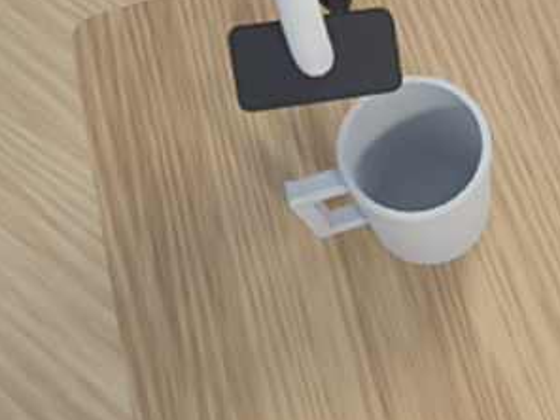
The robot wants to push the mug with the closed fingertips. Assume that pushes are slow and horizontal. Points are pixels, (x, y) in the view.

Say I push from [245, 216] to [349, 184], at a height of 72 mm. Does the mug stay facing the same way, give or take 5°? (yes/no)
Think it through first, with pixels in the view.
In the view, it goes mostly right.
The center of mass is at [411, 185]. Projected to the push's height, it's at [406, 168].
The push's line passes through the center of mass.
Pushing right, through the center of mass, slides it with almost no turn.
Answer: yes
